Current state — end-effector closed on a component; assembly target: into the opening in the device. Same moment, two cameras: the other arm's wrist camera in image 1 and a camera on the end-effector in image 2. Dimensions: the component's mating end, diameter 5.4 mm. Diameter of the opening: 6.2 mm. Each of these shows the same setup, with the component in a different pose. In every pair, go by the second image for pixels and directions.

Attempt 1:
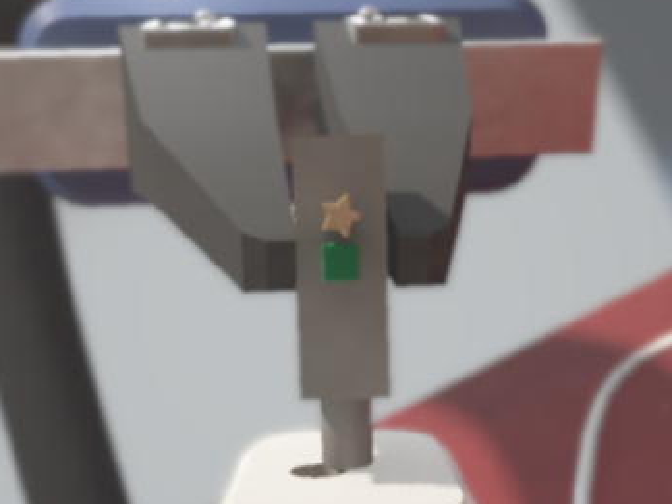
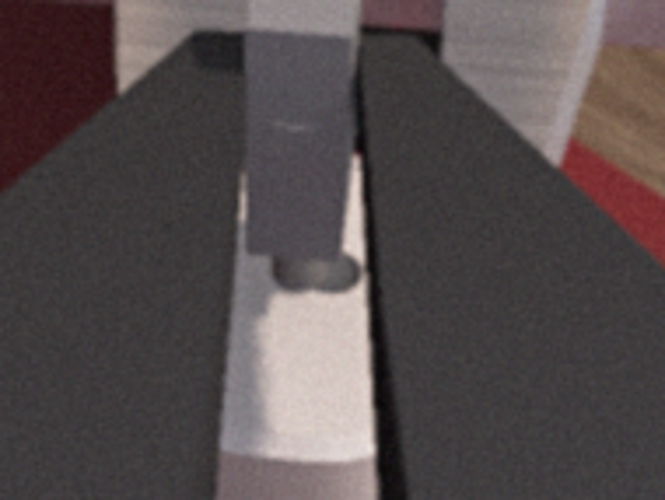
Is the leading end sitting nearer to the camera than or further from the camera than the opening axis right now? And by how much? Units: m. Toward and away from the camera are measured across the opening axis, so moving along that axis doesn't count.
0.0008 m nearer

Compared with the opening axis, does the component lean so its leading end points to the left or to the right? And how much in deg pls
0 degrees

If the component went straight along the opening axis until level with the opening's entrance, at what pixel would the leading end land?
(298, 276)

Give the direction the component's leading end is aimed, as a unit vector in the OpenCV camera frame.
[-0.01, 0.87, 0.50]

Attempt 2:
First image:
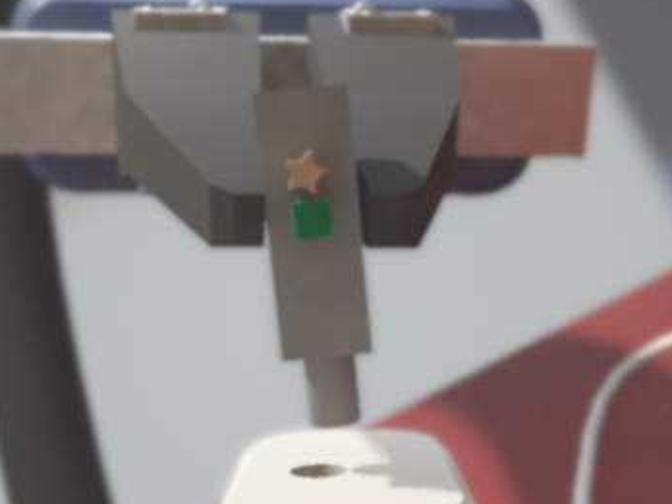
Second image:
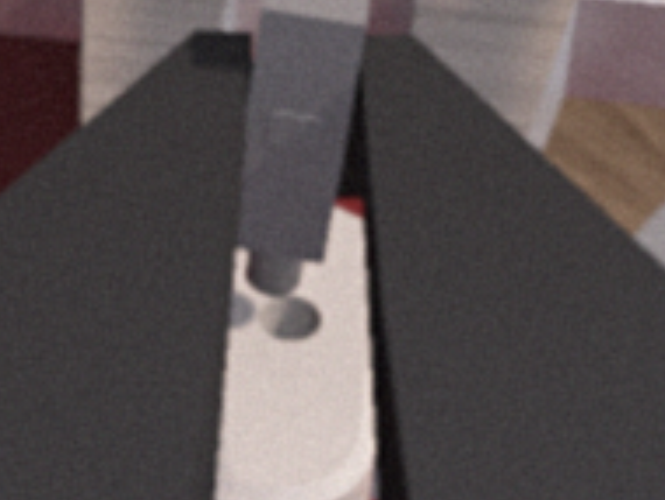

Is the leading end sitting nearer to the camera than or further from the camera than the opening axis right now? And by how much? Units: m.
0.0002 m nearer

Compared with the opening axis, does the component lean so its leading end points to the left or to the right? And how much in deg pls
4 degrees left

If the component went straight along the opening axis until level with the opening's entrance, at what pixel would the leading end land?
(269, 318)

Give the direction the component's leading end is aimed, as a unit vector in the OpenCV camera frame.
[-0.12, 0.89, 0.43]

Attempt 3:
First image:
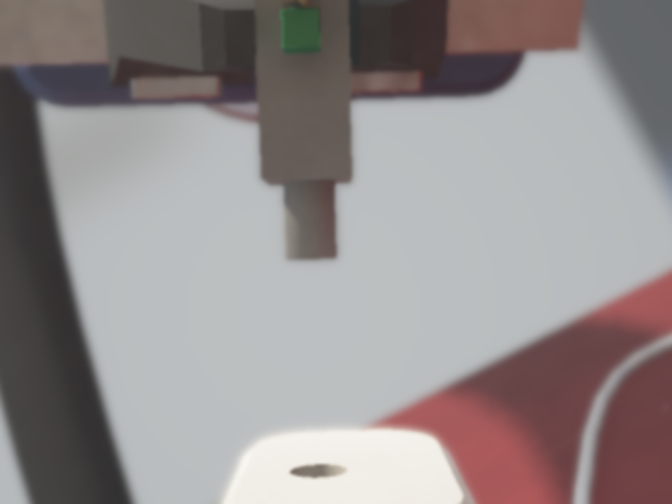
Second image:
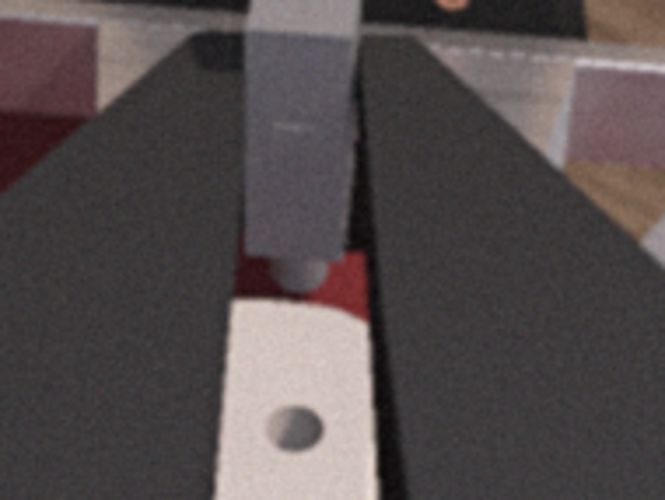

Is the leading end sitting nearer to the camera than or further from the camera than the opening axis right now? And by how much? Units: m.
0.0000 m

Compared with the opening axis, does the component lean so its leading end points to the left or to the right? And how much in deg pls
0 degrees

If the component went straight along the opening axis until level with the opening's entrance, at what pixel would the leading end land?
(294, 428)

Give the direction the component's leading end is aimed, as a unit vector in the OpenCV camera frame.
[-0.01, 0.86, 0.50]

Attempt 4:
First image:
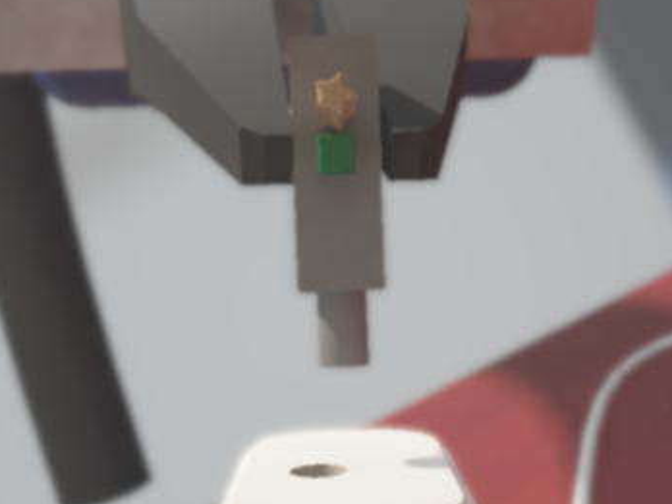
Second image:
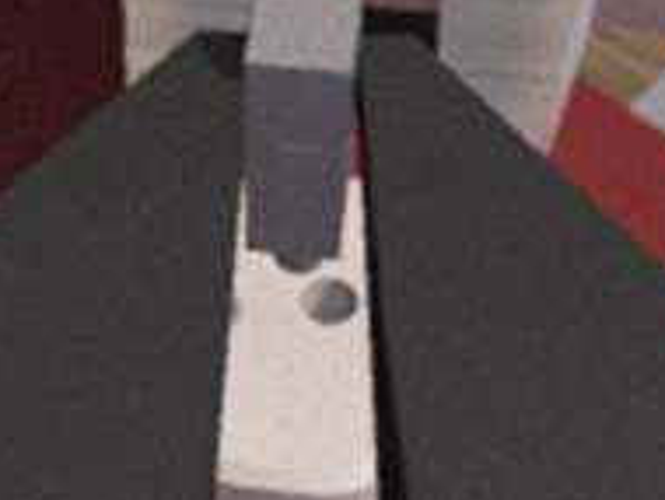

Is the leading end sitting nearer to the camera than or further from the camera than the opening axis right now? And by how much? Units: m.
0.0029 m nearer

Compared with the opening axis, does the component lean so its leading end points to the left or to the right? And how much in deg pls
0 degrees

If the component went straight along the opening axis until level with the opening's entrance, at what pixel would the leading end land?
(297, 321)

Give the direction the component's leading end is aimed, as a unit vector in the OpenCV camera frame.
[-0.01, 0.77, 0.63]

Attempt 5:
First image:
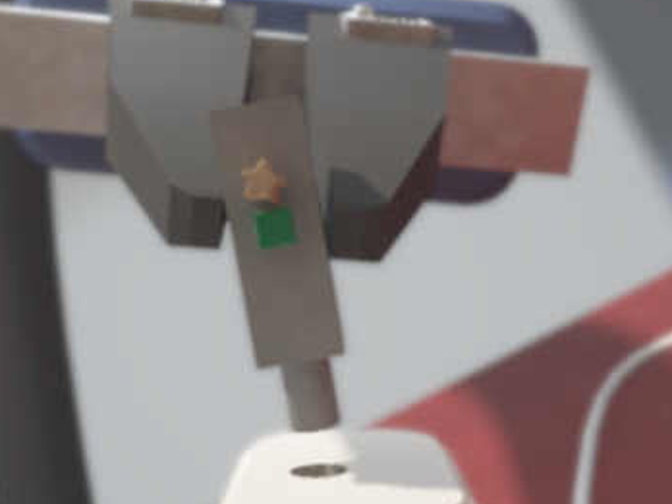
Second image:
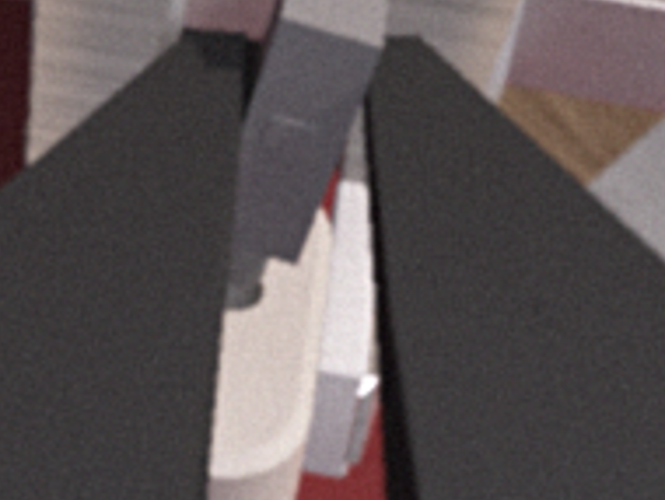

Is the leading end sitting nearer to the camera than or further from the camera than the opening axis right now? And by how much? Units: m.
0.0016 m nearer

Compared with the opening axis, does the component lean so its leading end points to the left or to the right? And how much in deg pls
8 degrees left

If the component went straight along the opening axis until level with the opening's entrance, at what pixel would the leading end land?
(231, 299)

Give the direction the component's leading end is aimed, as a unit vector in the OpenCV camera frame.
[-0.27, 0.84, 0.47]
